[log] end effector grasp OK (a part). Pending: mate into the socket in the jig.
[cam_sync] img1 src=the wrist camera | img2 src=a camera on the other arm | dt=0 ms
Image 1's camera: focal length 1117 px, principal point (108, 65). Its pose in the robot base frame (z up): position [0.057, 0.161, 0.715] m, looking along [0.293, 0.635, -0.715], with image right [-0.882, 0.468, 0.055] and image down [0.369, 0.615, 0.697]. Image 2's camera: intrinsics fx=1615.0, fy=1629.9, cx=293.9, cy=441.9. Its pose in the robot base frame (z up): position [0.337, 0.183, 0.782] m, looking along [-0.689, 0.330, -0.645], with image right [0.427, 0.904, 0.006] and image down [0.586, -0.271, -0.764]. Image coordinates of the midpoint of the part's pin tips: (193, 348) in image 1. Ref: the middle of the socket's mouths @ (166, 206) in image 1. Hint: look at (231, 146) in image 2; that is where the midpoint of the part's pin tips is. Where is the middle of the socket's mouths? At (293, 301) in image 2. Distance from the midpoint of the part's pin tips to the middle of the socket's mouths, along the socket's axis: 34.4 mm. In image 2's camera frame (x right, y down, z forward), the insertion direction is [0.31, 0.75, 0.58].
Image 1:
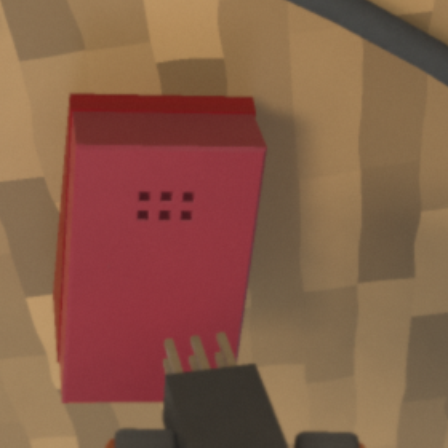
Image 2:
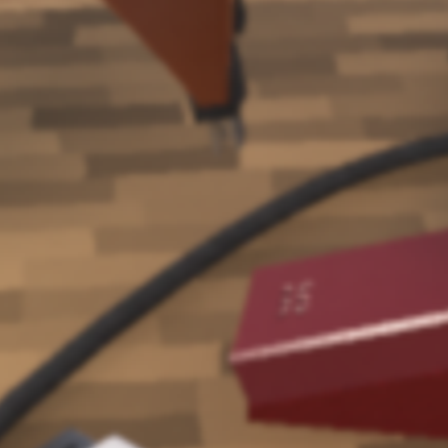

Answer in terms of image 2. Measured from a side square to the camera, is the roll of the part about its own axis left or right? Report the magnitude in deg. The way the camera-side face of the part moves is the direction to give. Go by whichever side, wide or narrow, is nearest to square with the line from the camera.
Can't tell exactly from this view: somewhere between 46° left and 4° left. A closer look or another angle would help.
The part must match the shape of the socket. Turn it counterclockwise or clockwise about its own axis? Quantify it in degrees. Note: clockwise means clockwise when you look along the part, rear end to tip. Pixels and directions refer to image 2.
clockwise, 3°
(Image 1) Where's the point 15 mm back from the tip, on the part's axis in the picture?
(224, 439)
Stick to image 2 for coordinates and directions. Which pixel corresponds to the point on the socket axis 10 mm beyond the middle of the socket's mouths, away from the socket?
(276, 257)
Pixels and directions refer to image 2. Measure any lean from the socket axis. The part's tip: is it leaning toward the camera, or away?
toward
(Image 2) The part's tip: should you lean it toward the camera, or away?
away
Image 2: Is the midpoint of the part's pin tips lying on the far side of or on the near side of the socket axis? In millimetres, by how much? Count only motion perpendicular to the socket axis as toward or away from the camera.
near side, 0.6 mm
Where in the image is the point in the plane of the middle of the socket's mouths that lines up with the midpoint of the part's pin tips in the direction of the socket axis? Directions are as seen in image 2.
(291, 303)
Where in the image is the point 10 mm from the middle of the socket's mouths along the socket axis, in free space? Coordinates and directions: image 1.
(174, 242)
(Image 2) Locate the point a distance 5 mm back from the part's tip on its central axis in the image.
(225, 120)
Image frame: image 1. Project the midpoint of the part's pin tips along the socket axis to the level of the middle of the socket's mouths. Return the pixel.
(161, 205)
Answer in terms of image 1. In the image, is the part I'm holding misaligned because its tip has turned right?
No
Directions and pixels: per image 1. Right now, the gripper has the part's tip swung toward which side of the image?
Left
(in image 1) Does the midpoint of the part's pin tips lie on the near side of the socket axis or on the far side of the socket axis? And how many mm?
near side, 0.4 mm
